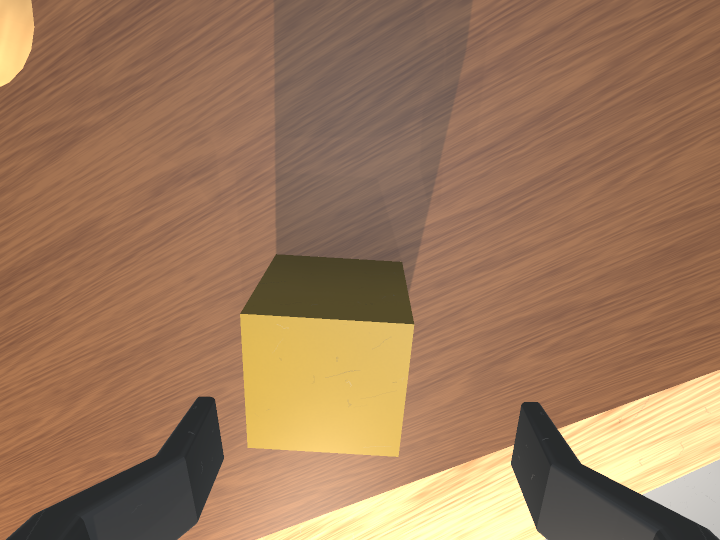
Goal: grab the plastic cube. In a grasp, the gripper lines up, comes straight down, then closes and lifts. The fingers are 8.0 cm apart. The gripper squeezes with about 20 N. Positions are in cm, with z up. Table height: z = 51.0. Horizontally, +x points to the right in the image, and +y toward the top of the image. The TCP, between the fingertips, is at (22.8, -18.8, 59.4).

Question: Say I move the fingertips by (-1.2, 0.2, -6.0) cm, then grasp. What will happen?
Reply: It's held firmly, and lifts cleanly.

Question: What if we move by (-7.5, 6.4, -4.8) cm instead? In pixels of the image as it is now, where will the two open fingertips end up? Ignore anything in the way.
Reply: (14, 162) and (260, 163)

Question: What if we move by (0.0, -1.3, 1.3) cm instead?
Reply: (209, 507) and (525, 514)

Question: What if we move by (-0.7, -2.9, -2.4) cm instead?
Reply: (231, 444) and (461, 449)

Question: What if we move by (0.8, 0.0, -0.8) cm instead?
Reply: (257, 410) and (536, 414)

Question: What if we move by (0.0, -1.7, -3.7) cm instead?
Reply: (258, 392) and (477, 396)

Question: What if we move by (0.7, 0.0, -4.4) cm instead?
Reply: (279, 343) and (497, 346)
